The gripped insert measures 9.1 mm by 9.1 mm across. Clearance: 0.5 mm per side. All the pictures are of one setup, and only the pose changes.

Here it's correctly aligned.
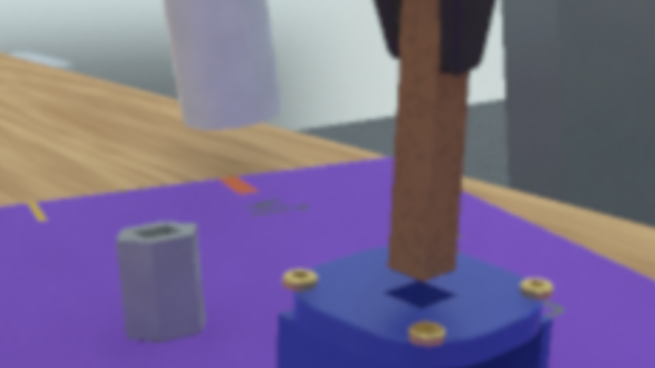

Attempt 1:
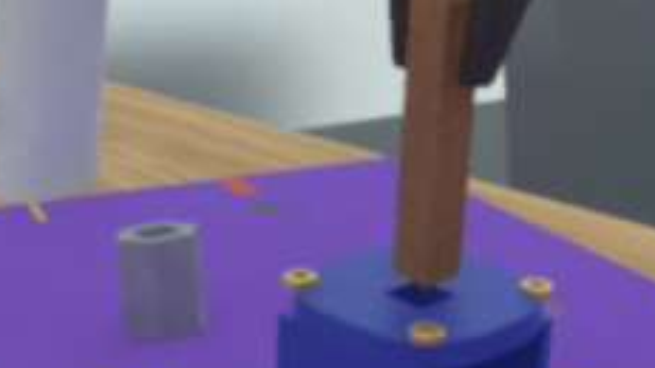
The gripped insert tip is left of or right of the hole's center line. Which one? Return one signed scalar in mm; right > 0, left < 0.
1
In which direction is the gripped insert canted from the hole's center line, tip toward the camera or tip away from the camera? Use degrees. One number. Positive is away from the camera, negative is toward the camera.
6
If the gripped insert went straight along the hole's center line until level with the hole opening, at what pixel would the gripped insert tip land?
[425, 285]
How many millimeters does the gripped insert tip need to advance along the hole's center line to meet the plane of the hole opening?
2 mm

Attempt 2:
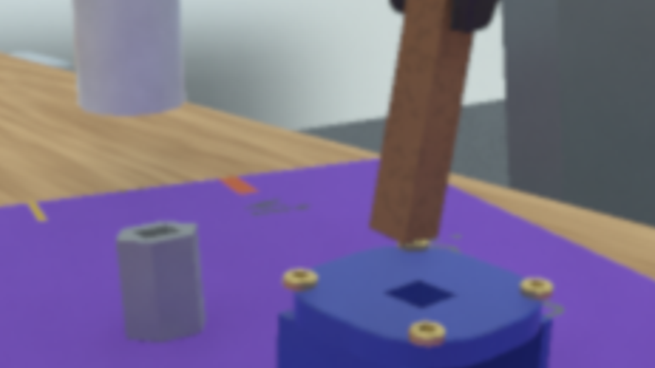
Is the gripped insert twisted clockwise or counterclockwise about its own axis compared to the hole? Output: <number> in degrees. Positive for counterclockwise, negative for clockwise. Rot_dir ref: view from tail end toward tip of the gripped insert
-2
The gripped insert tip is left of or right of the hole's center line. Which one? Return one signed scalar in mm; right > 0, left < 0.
-4
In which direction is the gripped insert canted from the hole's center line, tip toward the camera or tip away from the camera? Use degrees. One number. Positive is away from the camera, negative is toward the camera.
-3
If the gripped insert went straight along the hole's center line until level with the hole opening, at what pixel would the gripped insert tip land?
[399, 302]
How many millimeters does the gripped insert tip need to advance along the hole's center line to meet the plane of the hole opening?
13 mm

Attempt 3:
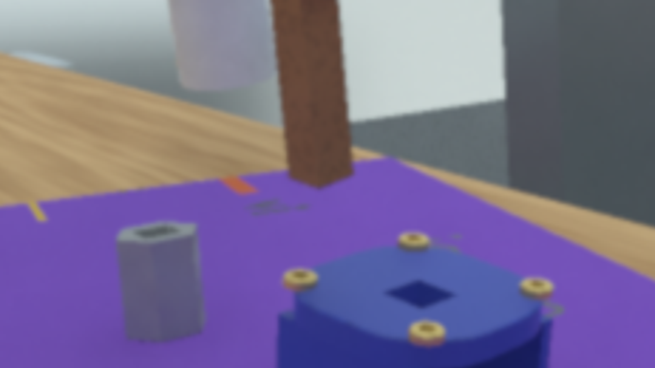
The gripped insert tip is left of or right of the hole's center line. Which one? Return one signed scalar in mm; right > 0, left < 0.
-20
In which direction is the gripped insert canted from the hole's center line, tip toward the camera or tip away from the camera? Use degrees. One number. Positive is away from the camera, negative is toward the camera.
4
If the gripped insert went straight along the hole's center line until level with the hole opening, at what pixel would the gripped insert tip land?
[318, 251]
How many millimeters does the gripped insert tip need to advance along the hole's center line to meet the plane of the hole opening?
15 mm

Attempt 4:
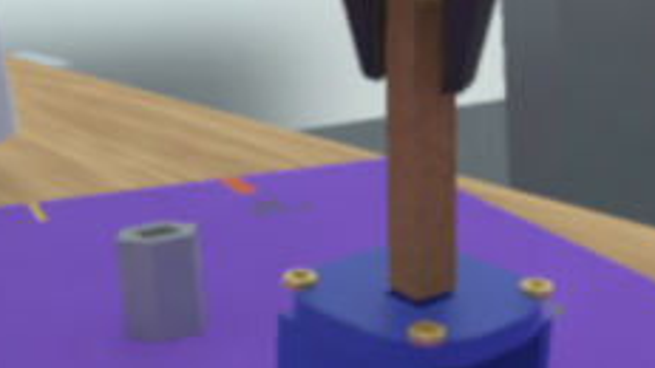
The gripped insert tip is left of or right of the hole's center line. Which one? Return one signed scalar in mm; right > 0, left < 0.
0
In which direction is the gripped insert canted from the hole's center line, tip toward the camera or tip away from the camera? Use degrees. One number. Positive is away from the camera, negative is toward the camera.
-1
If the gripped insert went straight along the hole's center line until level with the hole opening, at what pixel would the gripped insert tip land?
[421, 293]
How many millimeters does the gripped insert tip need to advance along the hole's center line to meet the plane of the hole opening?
1 mm

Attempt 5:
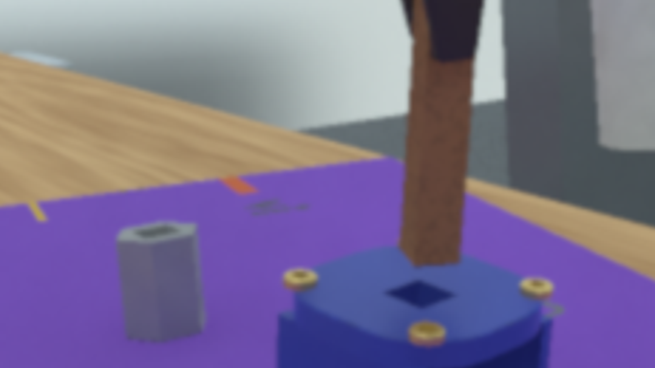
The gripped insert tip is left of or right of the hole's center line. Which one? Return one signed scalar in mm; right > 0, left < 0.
1
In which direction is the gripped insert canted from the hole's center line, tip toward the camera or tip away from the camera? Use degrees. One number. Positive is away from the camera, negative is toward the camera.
0
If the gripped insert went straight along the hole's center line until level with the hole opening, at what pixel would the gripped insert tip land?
[427, 291]
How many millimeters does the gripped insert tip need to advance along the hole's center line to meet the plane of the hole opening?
7 mm

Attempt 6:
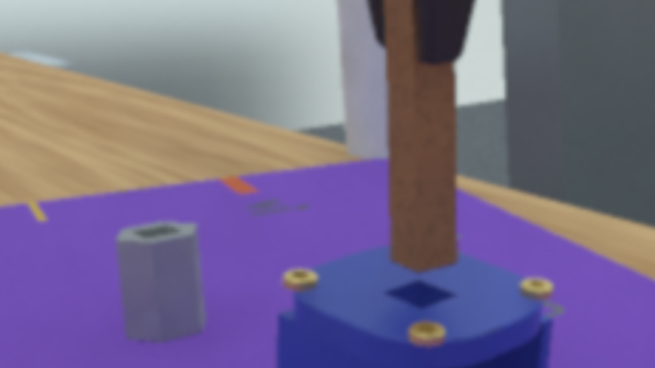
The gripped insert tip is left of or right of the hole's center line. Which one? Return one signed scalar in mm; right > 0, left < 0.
0
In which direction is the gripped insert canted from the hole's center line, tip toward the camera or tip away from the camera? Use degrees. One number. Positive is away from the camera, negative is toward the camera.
-3
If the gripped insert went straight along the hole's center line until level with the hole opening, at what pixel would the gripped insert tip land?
[422, 290]
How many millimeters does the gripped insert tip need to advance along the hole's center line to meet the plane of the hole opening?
5 mm

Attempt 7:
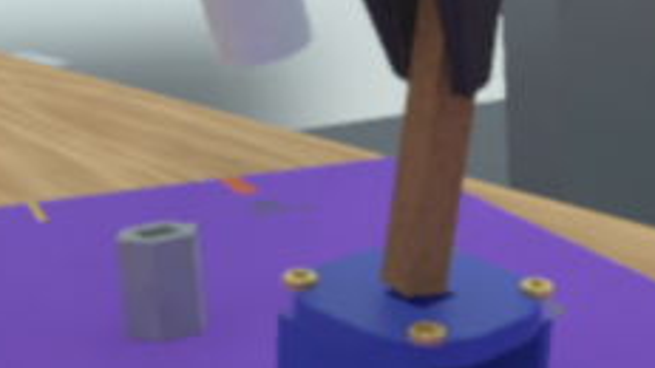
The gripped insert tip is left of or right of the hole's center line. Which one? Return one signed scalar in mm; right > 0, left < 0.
-2
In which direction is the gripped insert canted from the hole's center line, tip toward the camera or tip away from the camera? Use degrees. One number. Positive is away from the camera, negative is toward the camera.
-4
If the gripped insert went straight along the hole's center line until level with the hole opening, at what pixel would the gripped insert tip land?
[412, 290]
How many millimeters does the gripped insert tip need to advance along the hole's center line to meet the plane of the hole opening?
1 mm
